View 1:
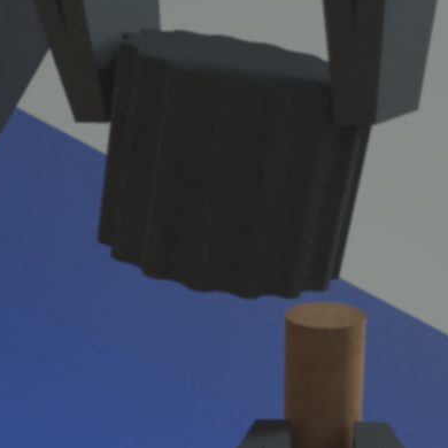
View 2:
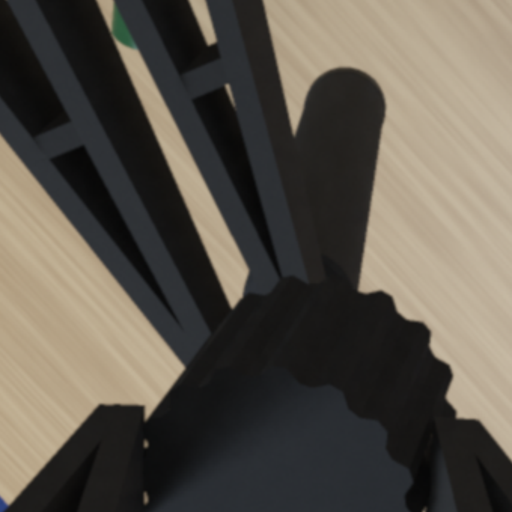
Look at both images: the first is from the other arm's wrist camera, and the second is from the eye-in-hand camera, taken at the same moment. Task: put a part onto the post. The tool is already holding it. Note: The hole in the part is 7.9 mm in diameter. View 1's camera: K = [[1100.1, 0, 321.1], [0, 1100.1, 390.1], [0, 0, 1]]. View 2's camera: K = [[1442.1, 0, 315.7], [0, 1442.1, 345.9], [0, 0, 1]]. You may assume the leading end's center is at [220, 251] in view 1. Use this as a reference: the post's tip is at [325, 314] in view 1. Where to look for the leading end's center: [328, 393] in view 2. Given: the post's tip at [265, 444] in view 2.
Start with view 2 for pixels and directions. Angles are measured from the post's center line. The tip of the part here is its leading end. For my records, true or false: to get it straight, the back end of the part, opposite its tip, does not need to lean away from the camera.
True

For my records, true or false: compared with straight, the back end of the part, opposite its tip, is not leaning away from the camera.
False

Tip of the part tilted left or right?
Right

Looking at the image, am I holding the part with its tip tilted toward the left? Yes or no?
No

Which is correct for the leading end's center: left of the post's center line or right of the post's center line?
Right

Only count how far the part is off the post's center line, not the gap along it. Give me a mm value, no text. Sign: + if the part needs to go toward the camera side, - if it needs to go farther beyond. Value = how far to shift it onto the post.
-10.1

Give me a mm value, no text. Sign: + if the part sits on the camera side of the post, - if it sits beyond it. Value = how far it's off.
10.1
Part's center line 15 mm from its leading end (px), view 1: [249, 76]
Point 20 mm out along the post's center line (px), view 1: [332, 96]
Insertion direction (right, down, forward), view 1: [-0.03, 0.92, 0.38]
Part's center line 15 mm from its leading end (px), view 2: [277, 488]
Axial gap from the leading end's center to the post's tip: 7.5 mm
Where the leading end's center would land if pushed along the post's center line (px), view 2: [335, 354]
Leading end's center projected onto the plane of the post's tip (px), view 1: [220, 332]

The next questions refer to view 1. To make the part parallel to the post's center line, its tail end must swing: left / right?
Left

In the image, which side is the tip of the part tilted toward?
Left
